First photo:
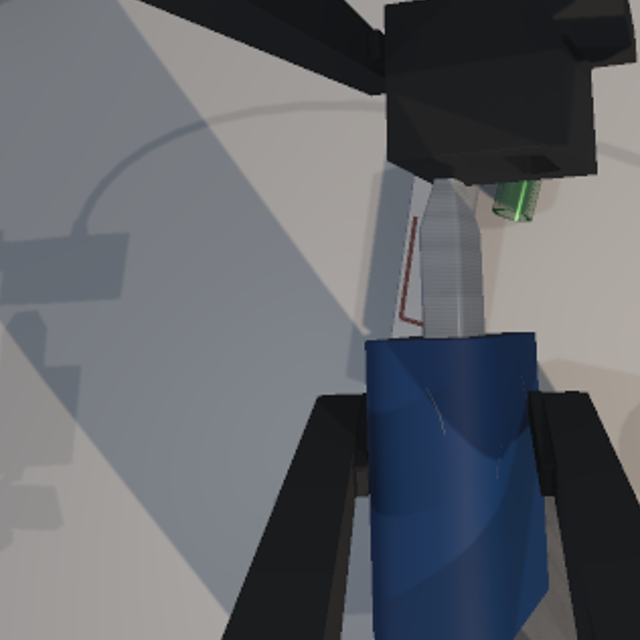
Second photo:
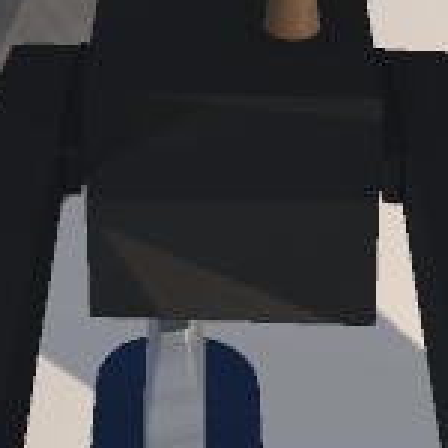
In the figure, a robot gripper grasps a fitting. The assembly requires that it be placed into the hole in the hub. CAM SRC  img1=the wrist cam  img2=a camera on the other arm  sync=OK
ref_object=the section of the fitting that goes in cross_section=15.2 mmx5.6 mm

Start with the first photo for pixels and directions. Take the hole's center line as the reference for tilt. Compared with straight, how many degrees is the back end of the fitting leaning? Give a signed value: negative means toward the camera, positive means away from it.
+3°

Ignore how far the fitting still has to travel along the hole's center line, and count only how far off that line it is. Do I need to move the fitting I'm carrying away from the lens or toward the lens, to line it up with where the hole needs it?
I need to move it away from the lens.

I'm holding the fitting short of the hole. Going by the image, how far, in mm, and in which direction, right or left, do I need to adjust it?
12.2 mm, right

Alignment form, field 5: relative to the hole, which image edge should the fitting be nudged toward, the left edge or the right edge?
Right edge

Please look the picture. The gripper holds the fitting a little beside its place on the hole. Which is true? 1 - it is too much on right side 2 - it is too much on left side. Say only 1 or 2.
2
